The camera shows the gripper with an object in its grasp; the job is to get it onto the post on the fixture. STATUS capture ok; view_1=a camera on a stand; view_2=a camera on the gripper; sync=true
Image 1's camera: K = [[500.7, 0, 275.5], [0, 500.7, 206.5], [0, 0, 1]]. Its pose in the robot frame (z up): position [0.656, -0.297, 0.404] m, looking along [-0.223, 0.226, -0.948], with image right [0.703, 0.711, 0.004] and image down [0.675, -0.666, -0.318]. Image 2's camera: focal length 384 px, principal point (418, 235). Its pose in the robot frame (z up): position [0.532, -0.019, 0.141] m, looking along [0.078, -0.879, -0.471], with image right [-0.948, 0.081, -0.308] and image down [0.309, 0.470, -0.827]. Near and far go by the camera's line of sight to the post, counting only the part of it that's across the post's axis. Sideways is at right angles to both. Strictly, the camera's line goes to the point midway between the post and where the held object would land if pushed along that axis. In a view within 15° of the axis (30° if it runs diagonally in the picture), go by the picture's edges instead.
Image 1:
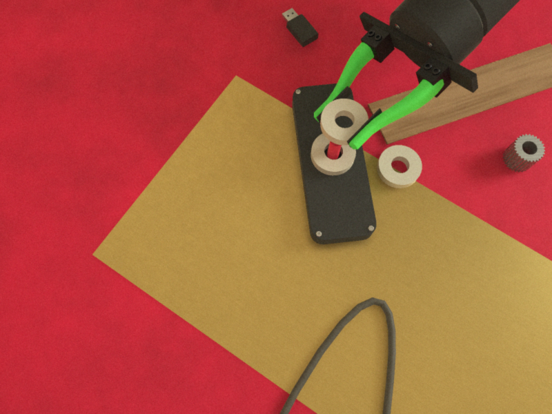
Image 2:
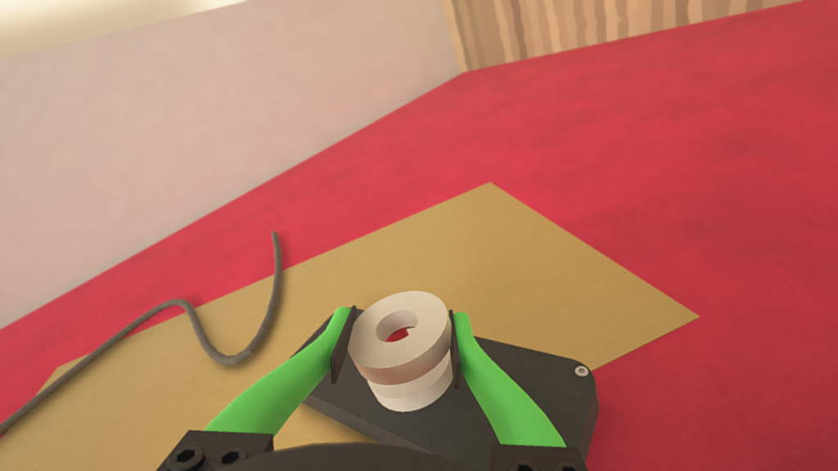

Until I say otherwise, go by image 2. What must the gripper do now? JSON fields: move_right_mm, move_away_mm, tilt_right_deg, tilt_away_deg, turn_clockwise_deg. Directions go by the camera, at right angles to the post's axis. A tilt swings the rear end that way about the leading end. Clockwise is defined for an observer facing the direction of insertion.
{"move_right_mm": -1.6, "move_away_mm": 14.3, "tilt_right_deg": -1, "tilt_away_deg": 0, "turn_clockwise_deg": 0}
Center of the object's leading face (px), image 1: (343, 124)
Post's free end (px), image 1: (336, 140)
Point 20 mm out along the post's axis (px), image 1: (339, 129)
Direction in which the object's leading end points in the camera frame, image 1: [0.01, 0.32, 0.95]
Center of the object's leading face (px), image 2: (403, 342)
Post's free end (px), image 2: (391, 326)
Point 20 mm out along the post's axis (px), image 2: (373, 288)
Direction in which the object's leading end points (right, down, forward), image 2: [0.29, 0.83, 0.47]
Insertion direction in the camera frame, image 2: [0.31, 0.83, 0.47]
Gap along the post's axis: 2.5 mm
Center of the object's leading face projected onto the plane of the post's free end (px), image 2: (406, 346)
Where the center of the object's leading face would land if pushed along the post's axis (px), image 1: (343, 125)
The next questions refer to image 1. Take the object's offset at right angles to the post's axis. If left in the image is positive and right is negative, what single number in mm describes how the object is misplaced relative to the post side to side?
-1.9 mm
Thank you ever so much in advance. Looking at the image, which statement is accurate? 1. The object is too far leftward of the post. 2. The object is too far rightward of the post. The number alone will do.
2
